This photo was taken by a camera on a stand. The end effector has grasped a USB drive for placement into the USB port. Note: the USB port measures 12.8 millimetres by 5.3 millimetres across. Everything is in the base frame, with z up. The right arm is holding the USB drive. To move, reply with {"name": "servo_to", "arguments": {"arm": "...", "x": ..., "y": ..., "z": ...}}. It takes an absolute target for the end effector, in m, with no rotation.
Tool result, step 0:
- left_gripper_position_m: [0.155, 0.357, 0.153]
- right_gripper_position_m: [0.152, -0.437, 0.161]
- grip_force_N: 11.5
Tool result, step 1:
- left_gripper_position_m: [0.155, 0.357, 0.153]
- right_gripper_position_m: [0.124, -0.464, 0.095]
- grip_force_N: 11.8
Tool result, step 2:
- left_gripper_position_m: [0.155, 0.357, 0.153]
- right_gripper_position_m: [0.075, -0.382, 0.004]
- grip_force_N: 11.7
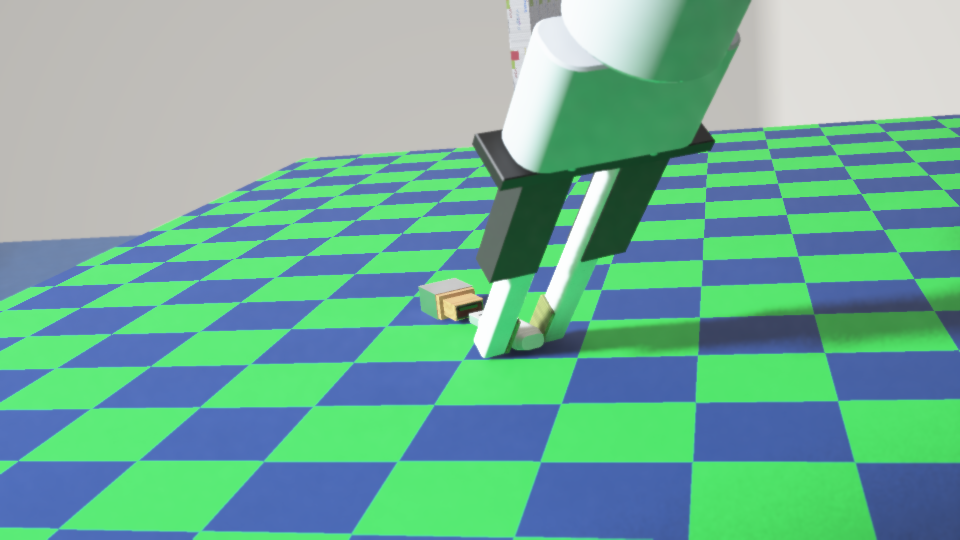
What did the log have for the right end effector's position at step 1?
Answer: [0.124, -0.464, 0.095]
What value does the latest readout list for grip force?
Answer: 11.7 N
